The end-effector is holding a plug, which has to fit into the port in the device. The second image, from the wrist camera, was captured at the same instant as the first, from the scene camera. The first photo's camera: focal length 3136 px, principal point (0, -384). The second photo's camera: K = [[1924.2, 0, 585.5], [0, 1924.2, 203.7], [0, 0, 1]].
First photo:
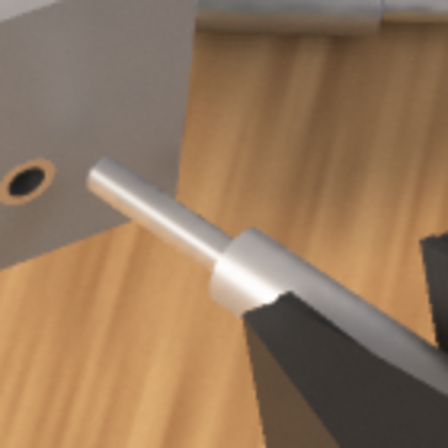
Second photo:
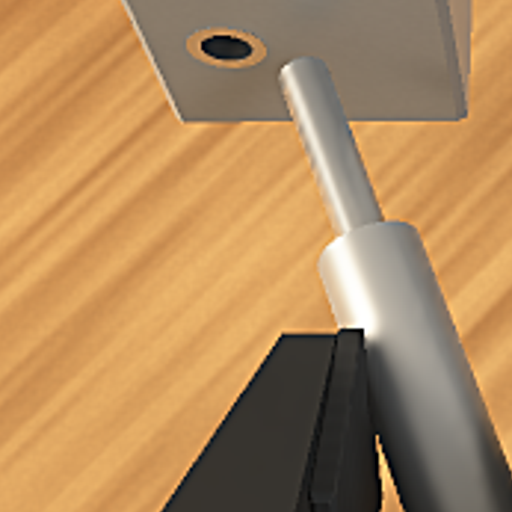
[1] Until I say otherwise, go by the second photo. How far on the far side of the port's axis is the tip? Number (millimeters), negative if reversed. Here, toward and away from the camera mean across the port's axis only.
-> -2.7
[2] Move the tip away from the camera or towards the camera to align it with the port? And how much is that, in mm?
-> Away, 2.7 mm
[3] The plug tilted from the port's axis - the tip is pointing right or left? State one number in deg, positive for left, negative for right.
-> 20
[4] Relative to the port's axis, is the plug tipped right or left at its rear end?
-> Right
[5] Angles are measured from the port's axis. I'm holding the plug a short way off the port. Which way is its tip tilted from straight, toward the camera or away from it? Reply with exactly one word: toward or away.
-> away
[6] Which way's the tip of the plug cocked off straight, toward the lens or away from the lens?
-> Away
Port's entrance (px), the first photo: (26, 181)
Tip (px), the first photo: (96, 170)
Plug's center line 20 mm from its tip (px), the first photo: (251, 275)
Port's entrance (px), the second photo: (226, 47)
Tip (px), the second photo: (300, 66)
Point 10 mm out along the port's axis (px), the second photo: (215, 157)
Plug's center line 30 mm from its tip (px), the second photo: (418, 386)
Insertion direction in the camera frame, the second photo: [0.01, -0.91, 0.42]
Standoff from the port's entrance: 2.6 mm
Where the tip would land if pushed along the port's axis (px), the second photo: (302, 38)
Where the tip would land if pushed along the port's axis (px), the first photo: (84, 152)
